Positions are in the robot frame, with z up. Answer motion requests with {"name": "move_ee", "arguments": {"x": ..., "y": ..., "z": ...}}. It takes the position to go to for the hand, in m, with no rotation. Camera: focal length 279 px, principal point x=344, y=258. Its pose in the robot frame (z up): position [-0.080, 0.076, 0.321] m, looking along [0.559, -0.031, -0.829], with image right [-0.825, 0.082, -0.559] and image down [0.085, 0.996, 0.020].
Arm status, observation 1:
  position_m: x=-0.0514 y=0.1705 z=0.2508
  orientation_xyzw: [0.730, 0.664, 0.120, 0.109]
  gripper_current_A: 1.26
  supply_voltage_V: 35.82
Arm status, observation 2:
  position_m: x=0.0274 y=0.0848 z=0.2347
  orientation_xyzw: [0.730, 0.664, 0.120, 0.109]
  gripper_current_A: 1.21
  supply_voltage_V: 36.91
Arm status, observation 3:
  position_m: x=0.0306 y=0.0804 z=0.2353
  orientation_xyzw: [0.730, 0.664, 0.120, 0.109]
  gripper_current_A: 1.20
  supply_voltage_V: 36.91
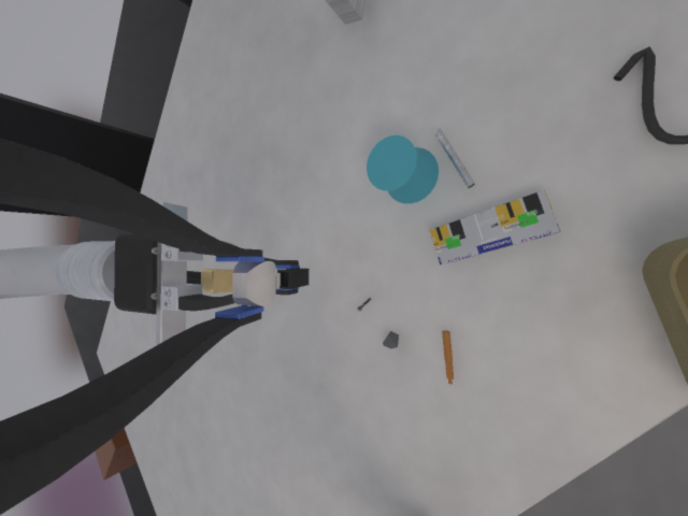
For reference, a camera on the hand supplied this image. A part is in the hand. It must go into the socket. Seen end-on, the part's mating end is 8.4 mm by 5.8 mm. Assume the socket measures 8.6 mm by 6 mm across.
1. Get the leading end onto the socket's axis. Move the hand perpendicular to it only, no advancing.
{"name": "move_ee", "arguments": {"x": 0.0306, "y": 0.0804, "z": 0.2353}}
